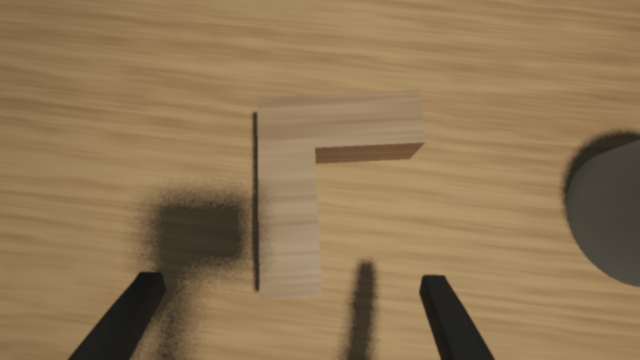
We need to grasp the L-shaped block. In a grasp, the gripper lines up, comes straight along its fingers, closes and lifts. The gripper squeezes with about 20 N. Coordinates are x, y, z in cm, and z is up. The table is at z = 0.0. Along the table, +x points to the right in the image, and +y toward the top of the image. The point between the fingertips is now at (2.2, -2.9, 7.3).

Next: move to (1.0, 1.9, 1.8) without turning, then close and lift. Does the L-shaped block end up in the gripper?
Yes.

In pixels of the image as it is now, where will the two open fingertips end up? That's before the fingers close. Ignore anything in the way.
(194, 183) and (363, 184)

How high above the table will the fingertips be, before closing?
1.8 cm

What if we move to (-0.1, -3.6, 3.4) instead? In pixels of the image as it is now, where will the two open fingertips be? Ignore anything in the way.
(151, 290) and (348, 292)

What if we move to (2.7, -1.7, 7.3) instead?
(181, 248) and (431, 250)

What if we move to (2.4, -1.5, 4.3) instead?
(200, 244) and (403, 246)

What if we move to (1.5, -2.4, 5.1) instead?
(172, 265) and (387, 267)

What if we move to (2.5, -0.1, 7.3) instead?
(180, 206) and (424, 208)

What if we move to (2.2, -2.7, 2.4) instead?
(207, 271) and (392, 273)

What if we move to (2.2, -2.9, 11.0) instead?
(102, 292) and (460, 296)
